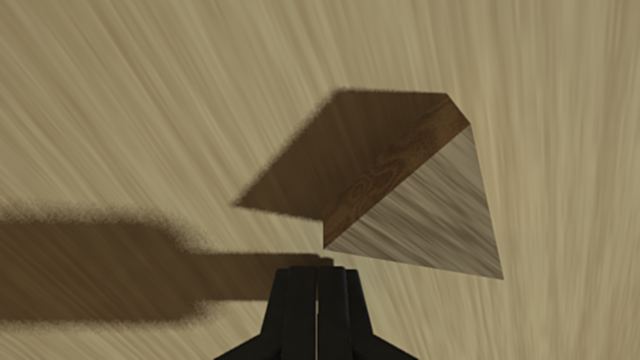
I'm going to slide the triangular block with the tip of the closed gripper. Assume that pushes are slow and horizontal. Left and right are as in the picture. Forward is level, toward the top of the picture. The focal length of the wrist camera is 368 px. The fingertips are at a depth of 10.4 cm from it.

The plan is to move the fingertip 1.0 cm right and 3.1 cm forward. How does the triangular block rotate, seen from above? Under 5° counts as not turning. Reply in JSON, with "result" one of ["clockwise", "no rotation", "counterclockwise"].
{"result": "clockwise"}

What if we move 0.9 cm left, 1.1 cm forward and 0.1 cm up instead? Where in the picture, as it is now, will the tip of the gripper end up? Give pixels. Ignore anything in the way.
(284, 265)

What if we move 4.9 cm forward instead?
(314, 132)
